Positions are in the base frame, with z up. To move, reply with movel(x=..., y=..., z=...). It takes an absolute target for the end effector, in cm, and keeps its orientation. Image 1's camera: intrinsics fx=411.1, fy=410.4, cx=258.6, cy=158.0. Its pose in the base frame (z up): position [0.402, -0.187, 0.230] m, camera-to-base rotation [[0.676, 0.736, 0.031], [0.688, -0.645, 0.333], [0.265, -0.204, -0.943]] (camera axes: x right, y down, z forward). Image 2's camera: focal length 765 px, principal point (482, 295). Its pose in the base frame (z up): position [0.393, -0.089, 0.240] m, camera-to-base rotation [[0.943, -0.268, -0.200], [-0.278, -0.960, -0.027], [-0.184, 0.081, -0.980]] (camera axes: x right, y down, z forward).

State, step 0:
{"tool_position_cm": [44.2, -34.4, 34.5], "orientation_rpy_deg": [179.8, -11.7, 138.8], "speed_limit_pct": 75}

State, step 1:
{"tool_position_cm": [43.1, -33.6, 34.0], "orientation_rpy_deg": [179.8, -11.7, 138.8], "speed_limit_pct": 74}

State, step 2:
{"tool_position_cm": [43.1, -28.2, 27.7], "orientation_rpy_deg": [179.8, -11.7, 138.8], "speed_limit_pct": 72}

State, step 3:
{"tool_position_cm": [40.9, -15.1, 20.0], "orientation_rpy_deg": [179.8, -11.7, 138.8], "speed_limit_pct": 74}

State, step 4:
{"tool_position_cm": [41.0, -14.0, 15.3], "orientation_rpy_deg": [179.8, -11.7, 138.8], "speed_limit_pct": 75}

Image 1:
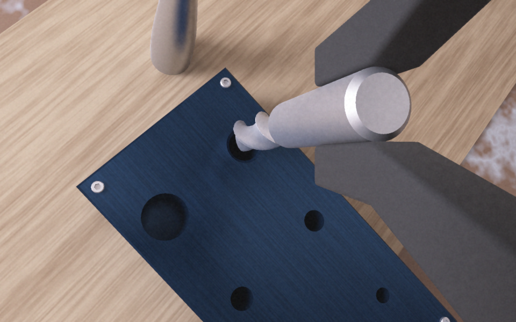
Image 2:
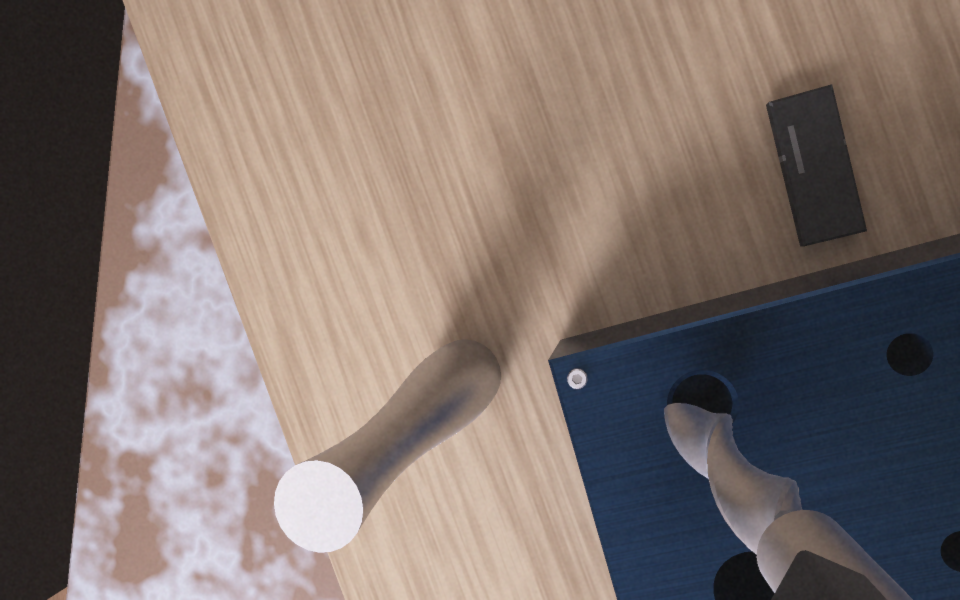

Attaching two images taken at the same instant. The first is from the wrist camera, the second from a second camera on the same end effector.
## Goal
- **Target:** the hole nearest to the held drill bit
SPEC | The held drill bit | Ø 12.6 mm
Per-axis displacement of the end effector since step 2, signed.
[-2.1, 14.2, -12.4]
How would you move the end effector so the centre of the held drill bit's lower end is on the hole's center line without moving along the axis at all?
movel(x=41.3, y=-13.9, z=15.3)
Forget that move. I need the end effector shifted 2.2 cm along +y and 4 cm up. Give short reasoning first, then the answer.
Now at [41.0, -14.0, 15.3]
Move by [0.0, 2.2, 4.0]
x: 41.0 + 0.0 = 41.0
y: -14.0 + 2.2 = -11.8
z: 15.3 + 4.0 = 19.3
Answer: movel(x=41.0, y=-11.8, z=19.3)
